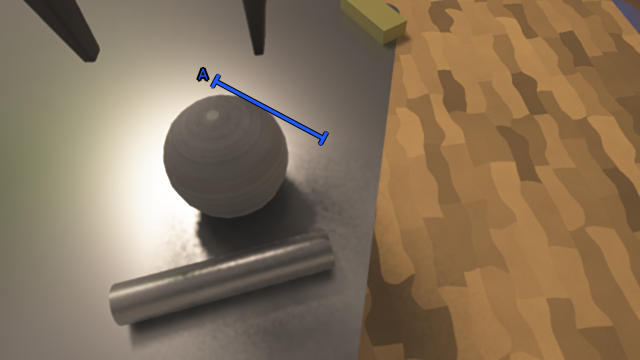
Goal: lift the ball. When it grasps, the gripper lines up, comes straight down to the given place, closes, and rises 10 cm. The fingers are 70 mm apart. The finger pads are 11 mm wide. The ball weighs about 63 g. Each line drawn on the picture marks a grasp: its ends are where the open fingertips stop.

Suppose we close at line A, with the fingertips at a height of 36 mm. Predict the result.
It slips out as the fingers close.
